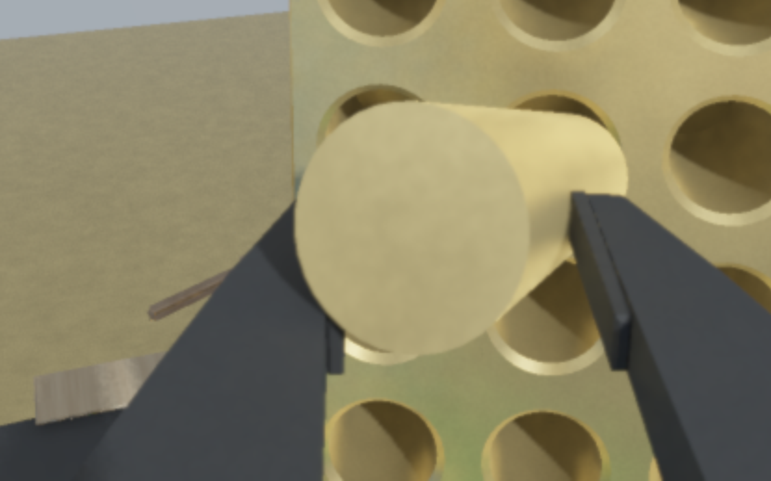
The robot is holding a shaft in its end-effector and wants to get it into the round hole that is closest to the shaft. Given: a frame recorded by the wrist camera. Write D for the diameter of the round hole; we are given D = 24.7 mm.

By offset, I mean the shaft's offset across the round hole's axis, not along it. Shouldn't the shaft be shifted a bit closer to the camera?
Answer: No
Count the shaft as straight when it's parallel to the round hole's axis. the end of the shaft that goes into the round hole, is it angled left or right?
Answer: right
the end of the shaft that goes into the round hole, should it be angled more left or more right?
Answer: left
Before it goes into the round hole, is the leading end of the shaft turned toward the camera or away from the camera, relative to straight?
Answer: away
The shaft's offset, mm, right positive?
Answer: 1.8 mm
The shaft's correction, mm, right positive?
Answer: -1.8 mm
